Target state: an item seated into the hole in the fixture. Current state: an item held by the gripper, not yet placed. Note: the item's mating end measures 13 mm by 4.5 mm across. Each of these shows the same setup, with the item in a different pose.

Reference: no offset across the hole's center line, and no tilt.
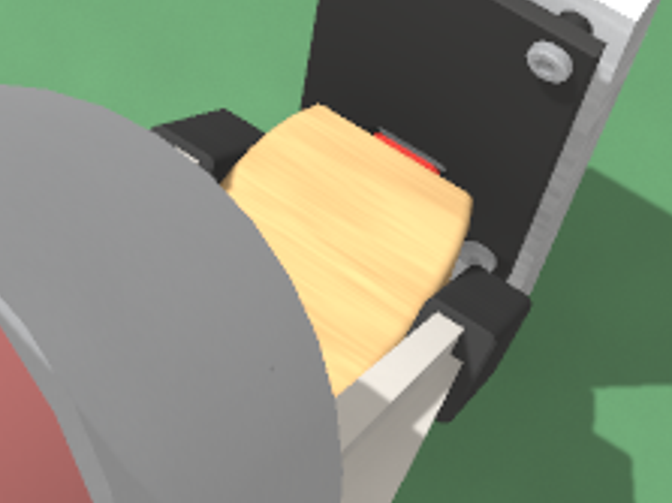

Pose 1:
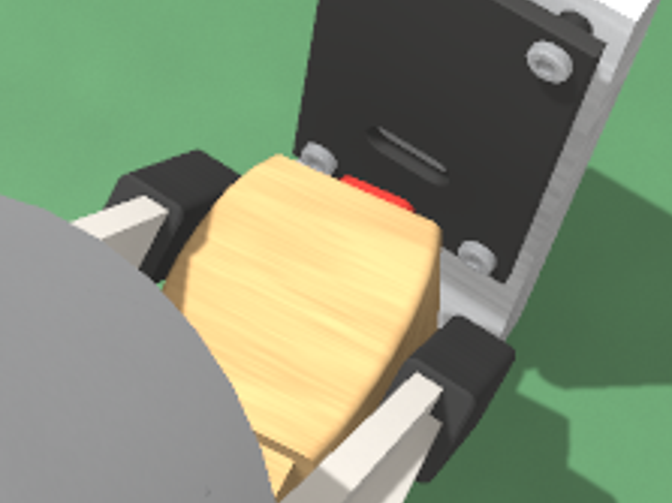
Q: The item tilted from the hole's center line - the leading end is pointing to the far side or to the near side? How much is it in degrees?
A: Near side, 1 degree
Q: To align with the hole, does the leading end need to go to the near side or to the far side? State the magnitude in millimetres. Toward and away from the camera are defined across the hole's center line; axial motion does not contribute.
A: Near side, 1.6 mm
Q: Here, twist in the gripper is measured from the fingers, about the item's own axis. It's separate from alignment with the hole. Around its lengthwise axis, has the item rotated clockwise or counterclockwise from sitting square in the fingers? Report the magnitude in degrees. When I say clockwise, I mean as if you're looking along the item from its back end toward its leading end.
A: Counterclockwise, 8 degrees
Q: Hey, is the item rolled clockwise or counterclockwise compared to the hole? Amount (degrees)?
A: Counterclockwise, 8 degrees

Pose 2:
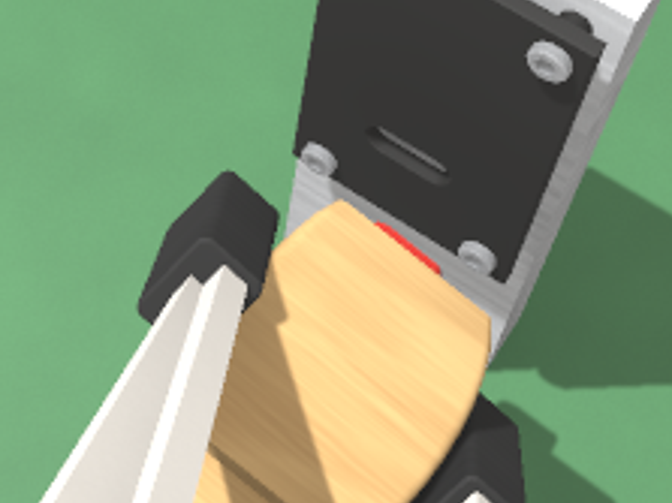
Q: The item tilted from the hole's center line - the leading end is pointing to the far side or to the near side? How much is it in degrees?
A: Far side, 2 degrees
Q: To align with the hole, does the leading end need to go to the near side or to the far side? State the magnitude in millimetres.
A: Far side, 5.9 mm
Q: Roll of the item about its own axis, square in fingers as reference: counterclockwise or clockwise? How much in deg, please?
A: Counterclockwise, 6 degrees
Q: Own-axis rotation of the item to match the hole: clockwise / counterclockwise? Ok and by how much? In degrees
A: Counterclockwise, 17 degrees

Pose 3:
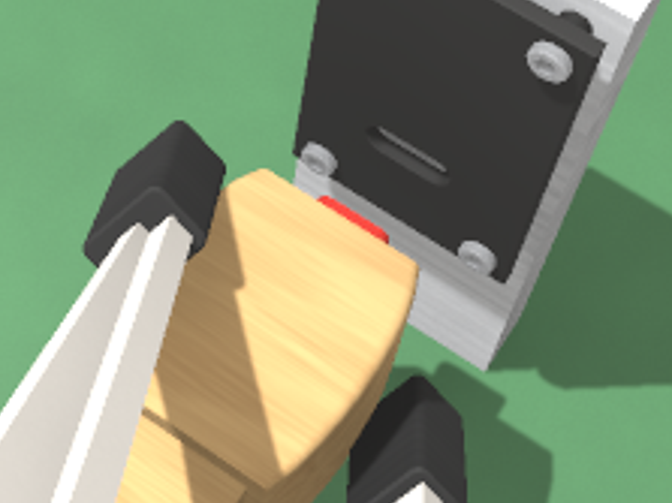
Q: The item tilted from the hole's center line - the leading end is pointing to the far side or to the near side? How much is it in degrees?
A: 0 degrees
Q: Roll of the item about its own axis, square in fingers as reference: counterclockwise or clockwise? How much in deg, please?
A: Counterclockwise, 28 degrees
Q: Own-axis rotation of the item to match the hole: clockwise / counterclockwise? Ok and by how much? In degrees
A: 0 degrees

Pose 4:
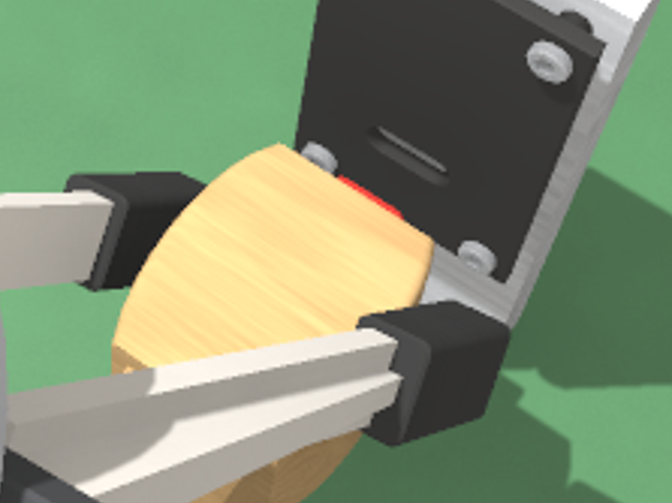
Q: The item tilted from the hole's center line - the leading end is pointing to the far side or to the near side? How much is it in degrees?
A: Far side, 2 degrees
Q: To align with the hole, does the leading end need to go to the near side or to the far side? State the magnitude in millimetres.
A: Far side, 2.9 mm
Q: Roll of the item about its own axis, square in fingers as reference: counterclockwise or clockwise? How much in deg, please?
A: Clockwise, 15 degrees
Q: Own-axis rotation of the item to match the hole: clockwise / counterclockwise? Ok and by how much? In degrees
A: Clockwise, 1 degree

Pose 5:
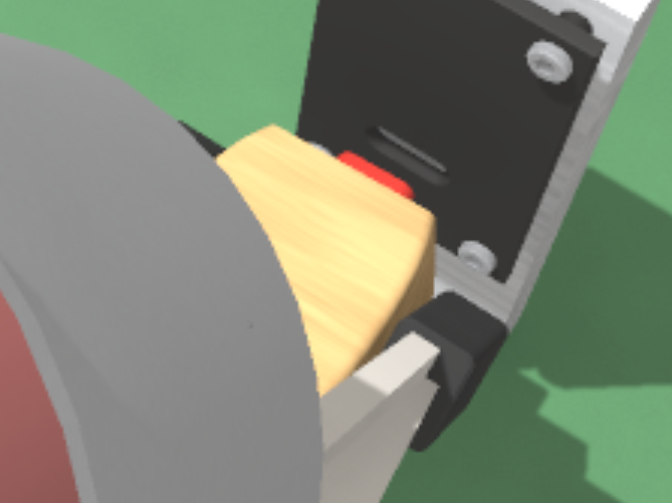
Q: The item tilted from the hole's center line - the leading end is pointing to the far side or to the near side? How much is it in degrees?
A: Near side, 4 degrees
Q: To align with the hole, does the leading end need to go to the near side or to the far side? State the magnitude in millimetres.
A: Far side, 12.2 mm
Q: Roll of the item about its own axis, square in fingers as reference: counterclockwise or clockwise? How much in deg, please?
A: Counterclockwise, 7 degrees
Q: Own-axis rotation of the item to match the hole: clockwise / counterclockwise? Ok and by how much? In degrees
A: Clockwise, 7 degrees

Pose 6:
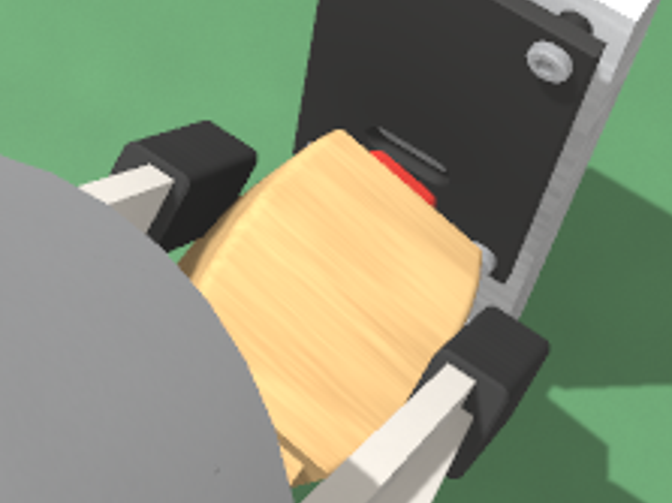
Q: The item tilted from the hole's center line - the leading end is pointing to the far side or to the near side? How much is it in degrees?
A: Near side, 2 degrees
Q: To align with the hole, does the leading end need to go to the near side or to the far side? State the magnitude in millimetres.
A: Far side, 7.6 mm
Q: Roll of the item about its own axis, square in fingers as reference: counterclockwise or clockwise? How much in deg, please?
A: Clockwise, 20 degrees
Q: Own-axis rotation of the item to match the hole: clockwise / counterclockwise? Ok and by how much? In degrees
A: Counterclockwise, 20 degrees

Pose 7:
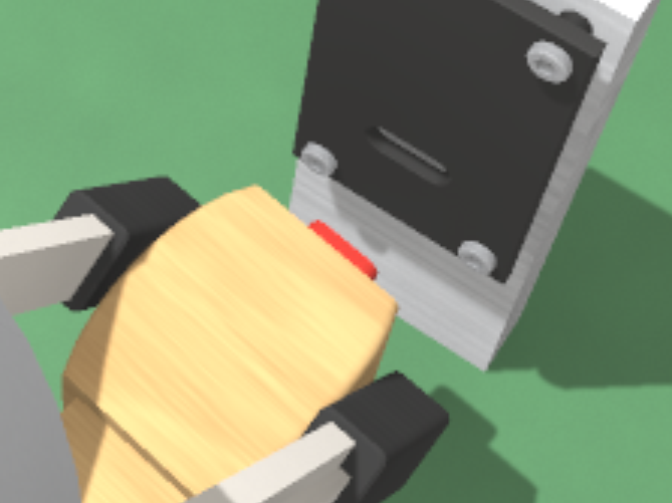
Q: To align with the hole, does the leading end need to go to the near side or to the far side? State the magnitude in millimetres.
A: Far side, 0.7 mm
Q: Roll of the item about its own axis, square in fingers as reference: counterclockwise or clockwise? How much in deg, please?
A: Clockwise, 1 degree
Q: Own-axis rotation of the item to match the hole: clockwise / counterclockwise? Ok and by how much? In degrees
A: Counterclockwise, 1 degree
